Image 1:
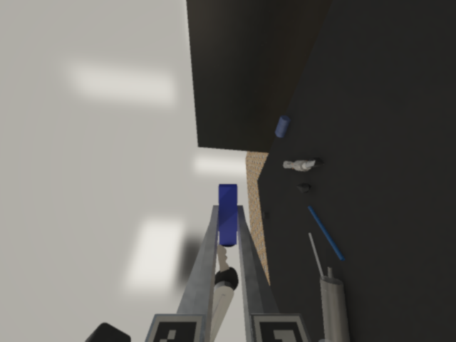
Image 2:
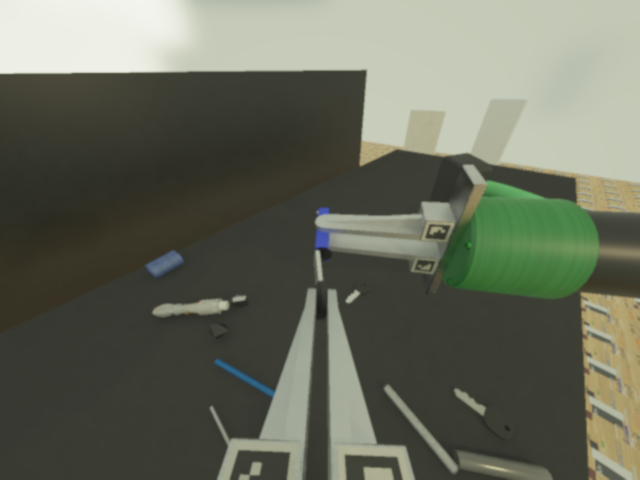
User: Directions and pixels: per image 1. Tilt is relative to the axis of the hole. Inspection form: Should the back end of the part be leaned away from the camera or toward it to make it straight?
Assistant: The back end should be leaned 7° away from the camera.
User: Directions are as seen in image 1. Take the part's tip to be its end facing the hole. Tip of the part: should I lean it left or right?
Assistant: Right.
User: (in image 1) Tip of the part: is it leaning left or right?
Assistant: Left.
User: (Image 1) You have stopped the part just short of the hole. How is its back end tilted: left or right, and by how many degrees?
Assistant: Right, 9°
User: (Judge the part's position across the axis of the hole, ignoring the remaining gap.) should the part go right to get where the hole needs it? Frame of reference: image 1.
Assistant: yes
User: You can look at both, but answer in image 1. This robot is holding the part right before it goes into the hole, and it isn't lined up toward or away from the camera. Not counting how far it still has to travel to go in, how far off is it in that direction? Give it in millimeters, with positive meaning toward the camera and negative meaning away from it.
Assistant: -3.9 mm
